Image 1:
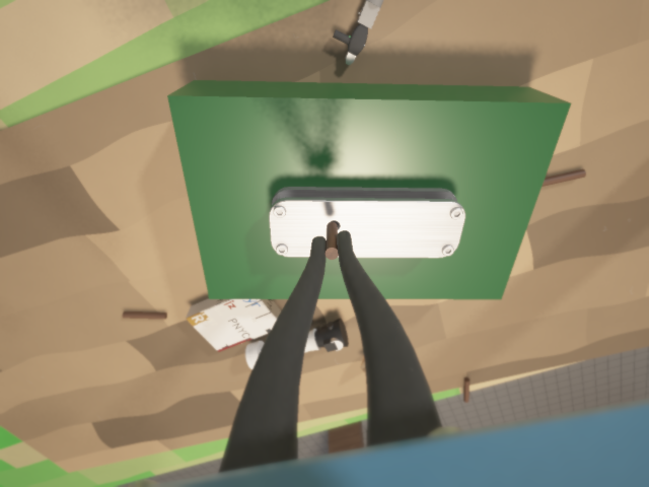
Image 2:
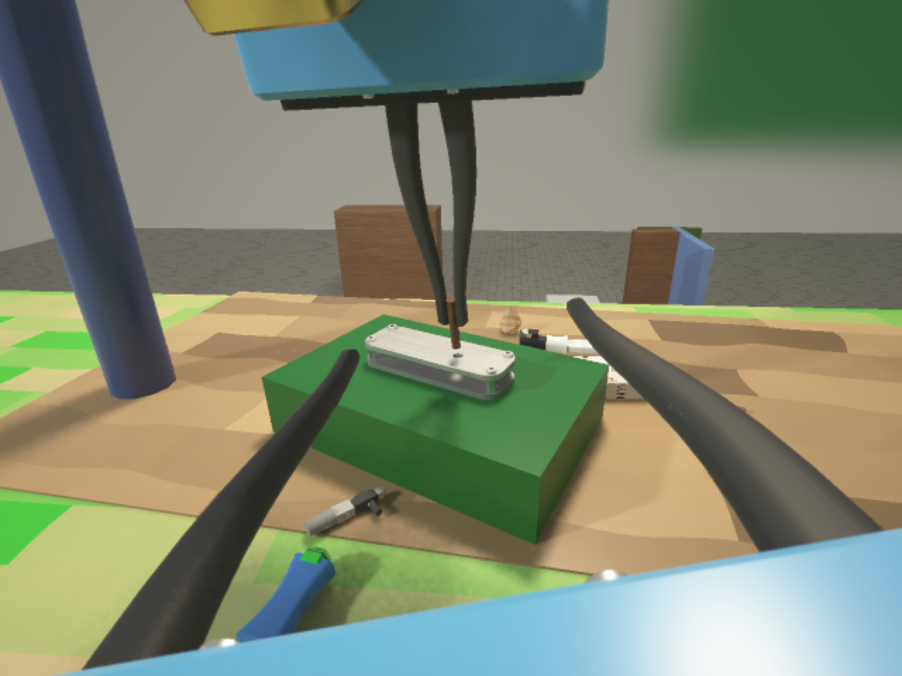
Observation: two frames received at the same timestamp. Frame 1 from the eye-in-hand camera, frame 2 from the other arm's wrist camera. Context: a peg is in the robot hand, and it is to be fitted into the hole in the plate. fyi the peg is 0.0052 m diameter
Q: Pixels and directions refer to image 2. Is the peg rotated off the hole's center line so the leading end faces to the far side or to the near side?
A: far side
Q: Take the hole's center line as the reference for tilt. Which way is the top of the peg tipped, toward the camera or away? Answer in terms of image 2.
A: toward
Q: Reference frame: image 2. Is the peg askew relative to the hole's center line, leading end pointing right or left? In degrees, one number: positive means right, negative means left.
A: 4
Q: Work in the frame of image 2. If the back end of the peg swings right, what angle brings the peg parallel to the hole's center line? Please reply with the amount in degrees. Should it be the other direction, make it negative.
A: 4
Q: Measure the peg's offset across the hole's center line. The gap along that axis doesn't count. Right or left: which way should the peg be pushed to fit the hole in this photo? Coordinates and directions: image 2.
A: It should be pushed to the right.
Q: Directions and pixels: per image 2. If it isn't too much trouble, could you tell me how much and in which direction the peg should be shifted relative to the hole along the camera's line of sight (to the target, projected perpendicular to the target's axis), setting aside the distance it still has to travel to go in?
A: 4.0 mm away from the camera
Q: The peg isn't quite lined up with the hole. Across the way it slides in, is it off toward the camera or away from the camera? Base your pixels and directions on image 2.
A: toward
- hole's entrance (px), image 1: (334, 225)
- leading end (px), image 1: (331, 226)
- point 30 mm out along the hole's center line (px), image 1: (336, 262)
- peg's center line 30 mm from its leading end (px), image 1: (331, 252)
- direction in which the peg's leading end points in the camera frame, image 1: [0.00, -0.36, 0.93]
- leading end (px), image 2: (456, 346)
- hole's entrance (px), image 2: (458, 355)
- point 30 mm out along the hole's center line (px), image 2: (457, 307)
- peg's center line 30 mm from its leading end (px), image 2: (451, 301)
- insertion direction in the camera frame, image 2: [0.01, 0.91, 0.40]
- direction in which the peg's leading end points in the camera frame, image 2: [0.09, 0.82, 0.56]
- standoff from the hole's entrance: 7.6 mm
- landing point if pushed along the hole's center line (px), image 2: (456, 358)
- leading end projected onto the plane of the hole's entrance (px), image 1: (331, 219)
